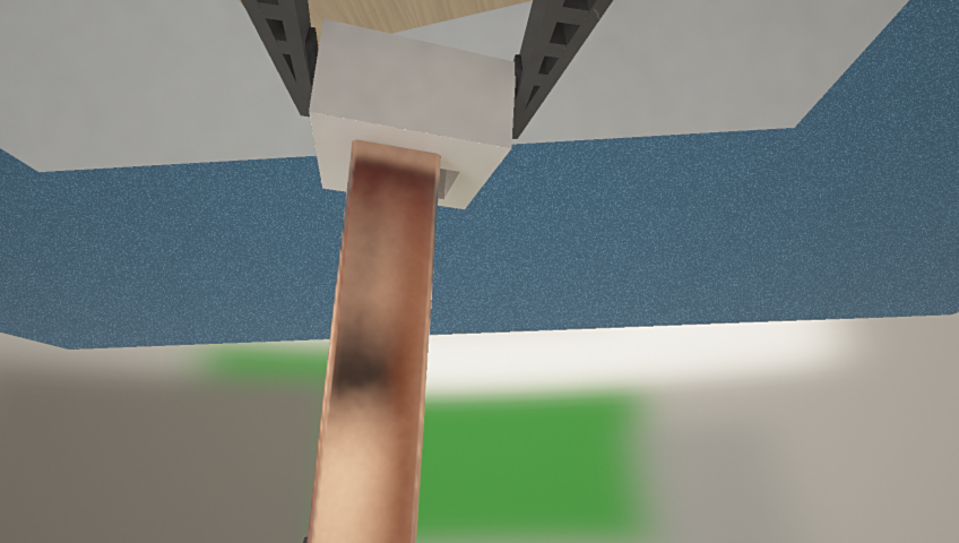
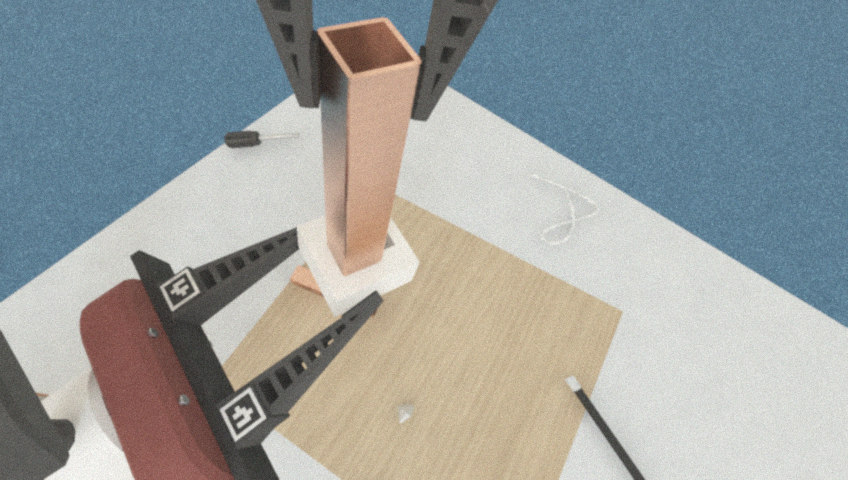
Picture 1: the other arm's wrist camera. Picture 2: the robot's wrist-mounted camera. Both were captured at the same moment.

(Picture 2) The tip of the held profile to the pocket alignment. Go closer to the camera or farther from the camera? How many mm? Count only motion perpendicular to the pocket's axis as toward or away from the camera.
farther, 10.0 mm

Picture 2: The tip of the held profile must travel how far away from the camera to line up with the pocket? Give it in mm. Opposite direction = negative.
10.0

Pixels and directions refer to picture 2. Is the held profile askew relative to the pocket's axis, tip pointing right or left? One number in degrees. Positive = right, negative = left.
2

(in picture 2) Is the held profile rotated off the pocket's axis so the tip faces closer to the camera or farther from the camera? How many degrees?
0°

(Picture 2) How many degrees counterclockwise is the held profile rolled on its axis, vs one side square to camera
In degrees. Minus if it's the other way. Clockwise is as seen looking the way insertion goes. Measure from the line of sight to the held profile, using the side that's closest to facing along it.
29

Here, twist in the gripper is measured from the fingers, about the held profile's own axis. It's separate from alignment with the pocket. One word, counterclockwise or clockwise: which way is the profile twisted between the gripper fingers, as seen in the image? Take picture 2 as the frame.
counterclockwise

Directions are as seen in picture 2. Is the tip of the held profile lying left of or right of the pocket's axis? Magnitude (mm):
left, 4.0 mm

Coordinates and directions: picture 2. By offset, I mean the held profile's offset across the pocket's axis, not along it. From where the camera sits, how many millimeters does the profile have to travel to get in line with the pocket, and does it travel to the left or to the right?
4.0 mm, to the right
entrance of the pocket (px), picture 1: [412, 180]
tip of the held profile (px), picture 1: [392, 165]
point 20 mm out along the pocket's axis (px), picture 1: [404, 253]
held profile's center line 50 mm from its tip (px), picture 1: [374, 377]
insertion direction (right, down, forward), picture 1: [0.07, -0.98, 0.20]
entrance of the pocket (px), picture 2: [365, 235]
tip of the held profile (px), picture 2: [354, 251]
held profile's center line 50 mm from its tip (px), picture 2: [359, 184]
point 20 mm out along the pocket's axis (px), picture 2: [370, 212]
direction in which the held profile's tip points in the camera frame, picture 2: [-0.16, 0.51, 0.84]
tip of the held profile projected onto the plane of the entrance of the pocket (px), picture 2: [354, 252]
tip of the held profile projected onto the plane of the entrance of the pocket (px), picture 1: [393, 163]

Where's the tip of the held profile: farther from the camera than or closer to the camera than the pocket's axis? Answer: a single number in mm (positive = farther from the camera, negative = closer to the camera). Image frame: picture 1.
-9.4
